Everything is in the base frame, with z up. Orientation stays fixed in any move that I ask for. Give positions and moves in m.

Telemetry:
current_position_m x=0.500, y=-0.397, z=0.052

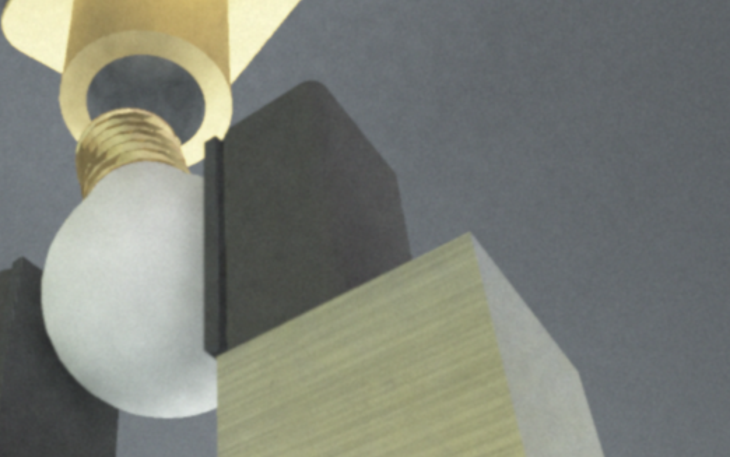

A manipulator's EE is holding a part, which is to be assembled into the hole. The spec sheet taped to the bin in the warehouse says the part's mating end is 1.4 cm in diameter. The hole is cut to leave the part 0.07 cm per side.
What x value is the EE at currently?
0.500
